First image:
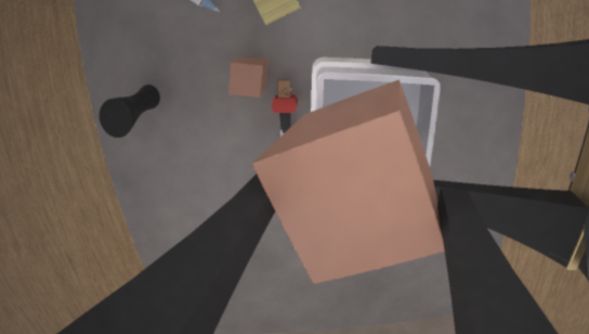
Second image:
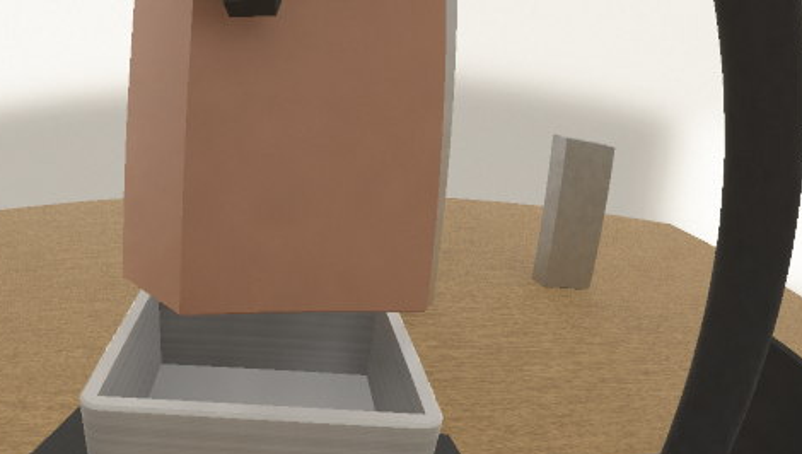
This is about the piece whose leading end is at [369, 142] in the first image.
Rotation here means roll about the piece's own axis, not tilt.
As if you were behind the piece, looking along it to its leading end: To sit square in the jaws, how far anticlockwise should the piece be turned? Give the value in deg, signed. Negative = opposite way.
-25
